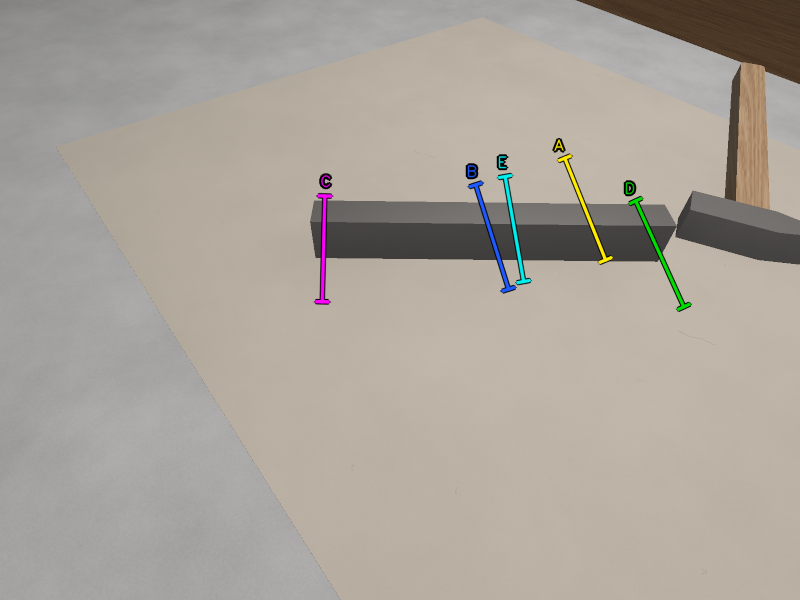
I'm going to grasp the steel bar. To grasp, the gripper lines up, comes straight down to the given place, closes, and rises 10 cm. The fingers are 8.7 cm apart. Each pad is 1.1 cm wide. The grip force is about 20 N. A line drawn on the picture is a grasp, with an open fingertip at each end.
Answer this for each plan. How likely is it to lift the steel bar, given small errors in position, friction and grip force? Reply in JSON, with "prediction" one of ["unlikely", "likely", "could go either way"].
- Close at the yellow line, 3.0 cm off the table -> {"prediction": "unlikely"}
